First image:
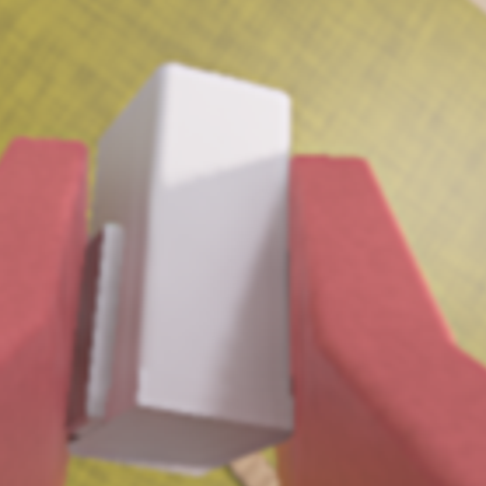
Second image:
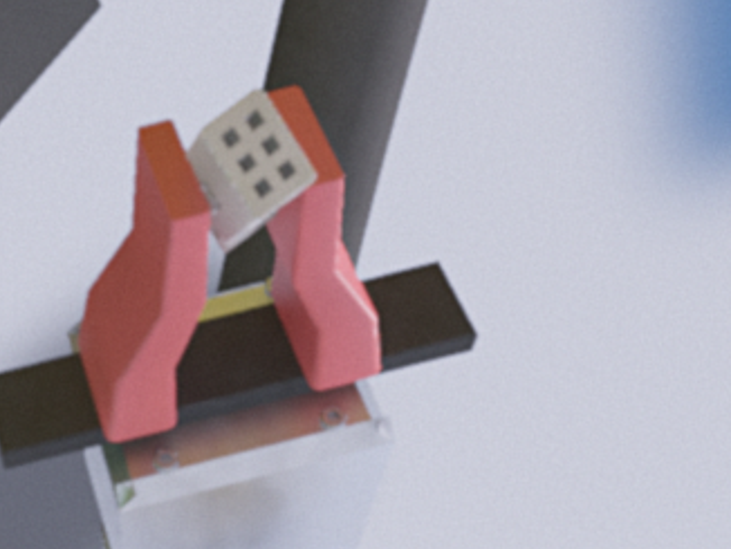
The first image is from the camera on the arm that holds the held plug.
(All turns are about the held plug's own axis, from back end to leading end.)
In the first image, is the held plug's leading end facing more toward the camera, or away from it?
Away
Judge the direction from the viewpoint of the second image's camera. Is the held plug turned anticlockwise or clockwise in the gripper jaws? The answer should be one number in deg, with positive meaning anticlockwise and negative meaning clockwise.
+21.8
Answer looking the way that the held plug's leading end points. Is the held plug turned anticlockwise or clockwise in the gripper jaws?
Clockwise
